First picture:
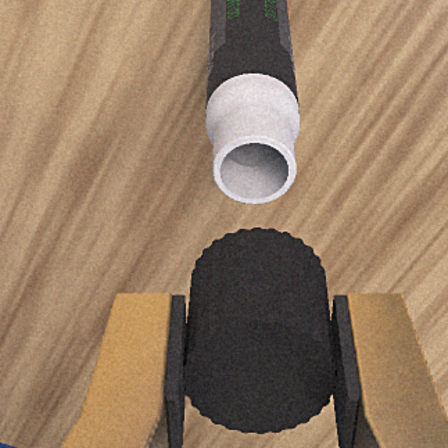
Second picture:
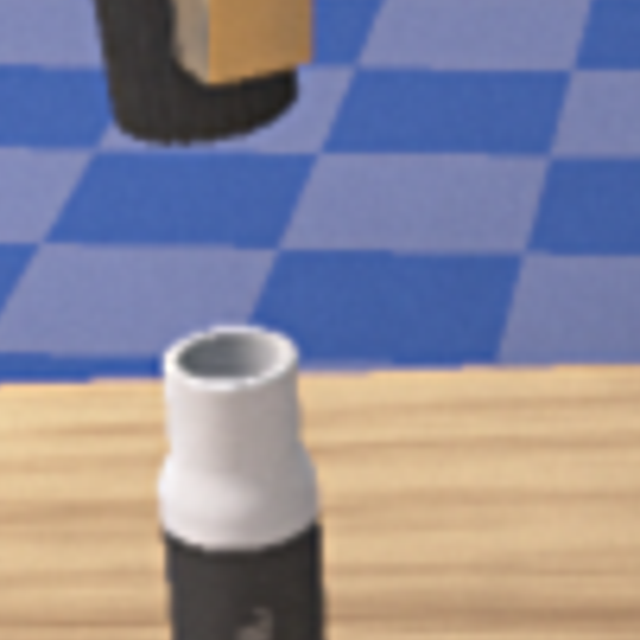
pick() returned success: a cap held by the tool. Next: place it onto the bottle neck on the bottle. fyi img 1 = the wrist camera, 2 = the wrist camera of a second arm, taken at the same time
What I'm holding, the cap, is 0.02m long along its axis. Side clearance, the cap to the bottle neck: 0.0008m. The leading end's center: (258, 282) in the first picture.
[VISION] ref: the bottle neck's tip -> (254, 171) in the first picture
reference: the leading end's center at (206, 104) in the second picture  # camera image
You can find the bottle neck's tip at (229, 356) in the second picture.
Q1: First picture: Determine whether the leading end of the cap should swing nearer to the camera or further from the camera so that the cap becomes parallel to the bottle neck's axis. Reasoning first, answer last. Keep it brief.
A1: If it were straight, the cap would be seen about 43° from end-on
It's seen about 38° from end-on
Its back end leans 43 - 38 = 5° nearer to the camera, so its leading end points further from the camera
Answer: Nearer

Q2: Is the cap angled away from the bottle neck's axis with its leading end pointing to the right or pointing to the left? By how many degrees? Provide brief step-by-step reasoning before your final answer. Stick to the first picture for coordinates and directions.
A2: Leading end at (258, 282)
20 mm back along its center line: (259, 378)
If it were straight, that would be at (261, 387)
The difference has a component of 2.1 px to the left
At about 7.72 px/mm, that's 2.1 / 7.72 = 0.3 mm
Its back end leans asin(0.3 / 20) = 1° that way, so its leading end points to the right
Answer: Right, 1 degree
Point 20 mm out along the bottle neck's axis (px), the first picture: (256, 244)
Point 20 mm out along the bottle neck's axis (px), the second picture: (218, 187)
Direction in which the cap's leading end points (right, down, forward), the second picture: [0.14, 0.83, 0.55]
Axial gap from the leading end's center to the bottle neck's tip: 29.6 mm
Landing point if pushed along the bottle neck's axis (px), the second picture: (223, 358)
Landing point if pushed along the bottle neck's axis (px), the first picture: (254, 168)

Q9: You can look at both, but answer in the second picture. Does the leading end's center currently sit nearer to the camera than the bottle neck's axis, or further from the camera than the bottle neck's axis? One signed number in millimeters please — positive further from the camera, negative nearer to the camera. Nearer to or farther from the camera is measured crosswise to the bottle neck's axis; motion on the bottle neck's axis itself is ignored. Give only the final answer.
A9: -0.2

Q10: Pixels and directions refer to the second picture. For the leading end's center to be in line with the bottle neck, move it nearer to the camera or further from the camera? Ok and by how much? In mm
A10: Further, 0.2 mm

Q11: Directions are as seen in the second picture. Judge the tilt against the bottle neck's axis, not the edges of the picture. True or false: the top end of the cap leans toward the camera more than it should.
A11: True

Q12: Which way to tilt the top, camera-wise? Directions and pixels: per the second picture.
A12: Away from the camera.
